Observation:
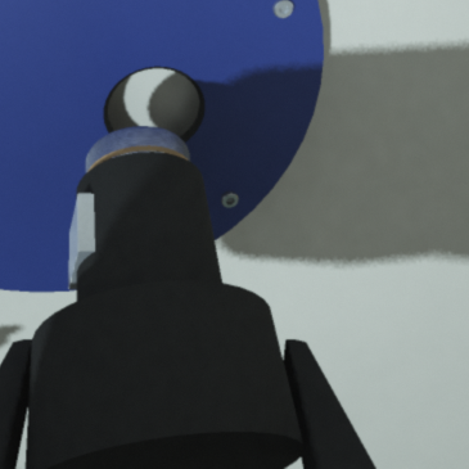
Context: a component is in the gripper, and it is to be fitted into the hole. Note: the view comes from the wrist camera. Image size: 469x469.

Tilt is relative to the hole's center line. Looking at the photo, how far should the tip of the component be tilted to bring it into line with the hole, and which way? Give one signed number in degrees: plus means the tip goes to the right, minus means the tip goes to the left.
-4°

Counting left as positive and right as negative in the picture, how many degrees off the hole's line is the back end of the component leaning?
4°

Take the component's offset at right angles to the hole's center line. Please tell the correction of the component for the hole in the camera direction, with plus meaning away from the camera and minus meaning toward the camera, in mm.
+0.9 mm

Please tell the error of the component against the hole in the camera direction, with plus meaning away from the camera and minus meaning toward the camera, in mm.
-0.9 mm

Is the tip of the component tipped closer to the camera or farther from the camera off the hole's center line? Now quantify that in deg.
18° closer

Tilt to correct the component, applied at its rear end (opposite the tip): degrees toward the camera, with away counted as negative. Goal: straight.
18°

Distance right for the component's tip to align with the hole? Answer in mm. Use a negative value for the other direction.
5.1

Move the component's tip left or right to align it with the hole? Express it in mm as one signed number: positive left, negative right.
-5.1
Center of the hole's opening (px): [154, 111]
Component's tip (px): [137, 156]
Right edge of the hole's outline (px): [200, 102]
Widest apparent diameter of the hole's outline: 93 px
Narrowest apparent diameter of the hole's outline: 78 px
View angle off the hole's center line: 34°
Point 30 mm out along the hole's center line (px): [177, 212]
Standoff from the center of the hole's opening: 14.6 mm
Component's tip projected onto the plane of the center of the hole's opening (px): [130, 113]
